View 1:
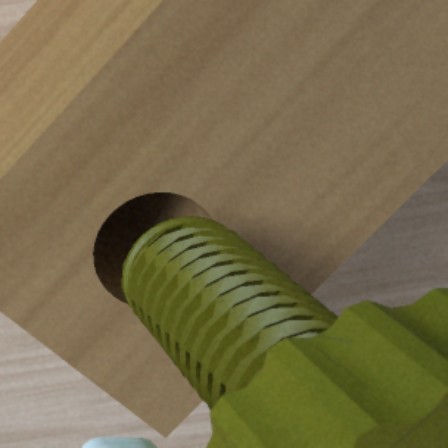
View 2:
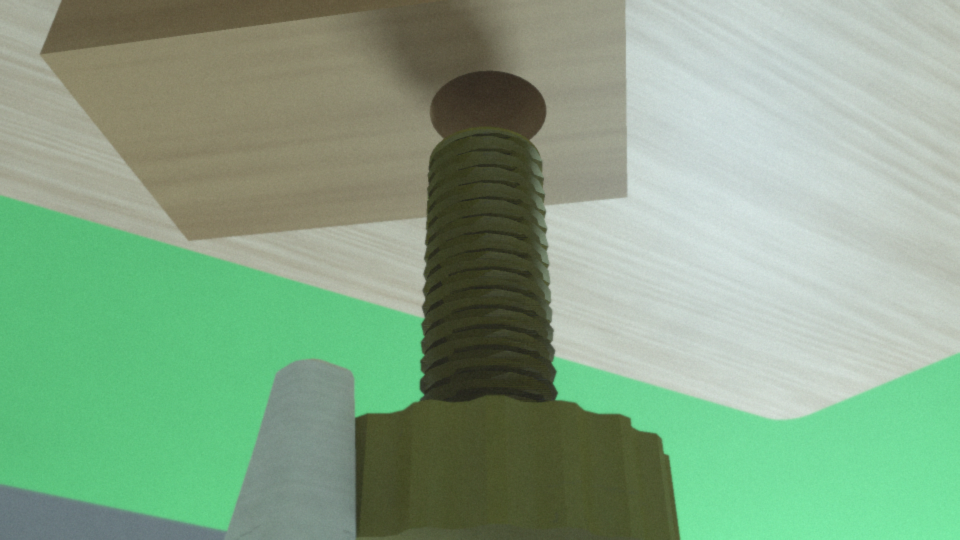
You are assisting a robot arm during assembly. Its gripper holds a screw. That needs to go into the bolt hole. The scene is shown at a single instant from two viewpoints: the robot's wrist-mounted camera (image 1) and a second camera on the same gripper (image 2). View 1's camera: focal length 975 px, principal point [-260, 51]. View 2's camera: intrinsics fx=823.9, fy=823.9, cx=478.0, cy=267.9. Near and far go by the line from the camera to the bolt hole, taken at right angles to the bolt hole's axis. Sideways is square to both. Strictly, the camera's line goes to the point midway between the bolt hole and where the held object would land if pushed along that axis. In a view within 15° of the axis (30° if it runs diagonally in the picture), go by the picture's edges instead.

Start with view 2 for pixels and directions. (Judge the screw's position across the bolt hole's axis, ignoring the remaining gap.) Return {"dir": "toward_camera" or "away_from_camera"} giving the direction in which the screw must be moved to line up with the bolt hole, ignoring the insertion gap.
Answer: {"dir": "toward_camera"}

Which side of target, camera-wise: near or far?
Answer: Far.
